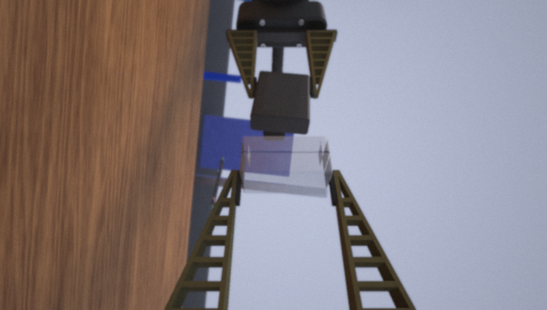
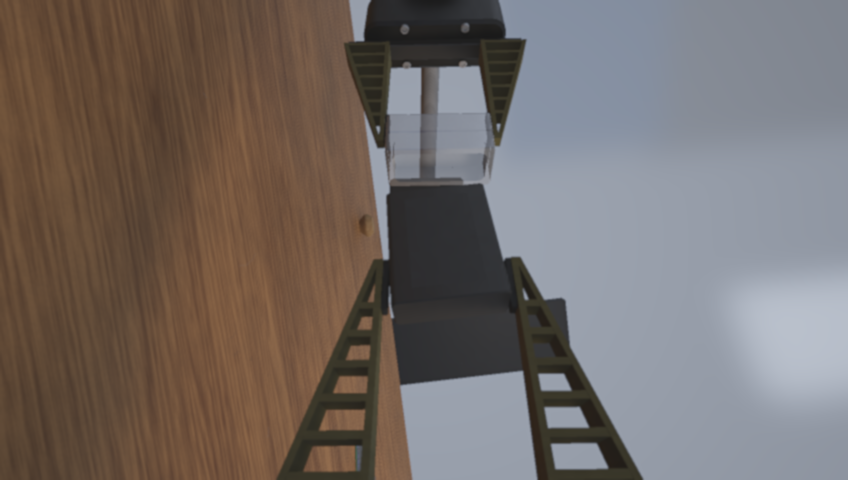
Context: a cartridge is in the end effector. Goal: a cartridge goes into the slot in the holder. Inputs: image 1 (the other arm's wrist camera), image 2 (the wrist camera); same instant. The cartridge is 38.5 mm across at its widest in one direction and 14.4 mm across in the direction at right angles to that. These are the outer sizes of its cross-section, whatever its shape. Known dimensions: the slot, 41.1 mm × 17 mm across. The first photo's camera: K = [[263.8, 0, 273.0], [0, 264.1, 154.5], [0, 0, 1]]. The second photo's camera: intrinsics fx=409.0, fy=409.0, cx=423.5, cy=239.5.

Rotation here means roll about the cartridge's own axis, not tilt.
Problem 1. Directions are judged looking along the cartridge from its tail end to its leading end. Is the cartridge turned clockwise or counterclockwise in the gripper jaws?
Counterclockwise

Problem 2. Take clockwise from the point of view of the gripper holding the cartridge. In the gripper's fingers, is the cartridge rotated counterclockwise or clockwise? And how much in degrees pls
3° counterclockwise
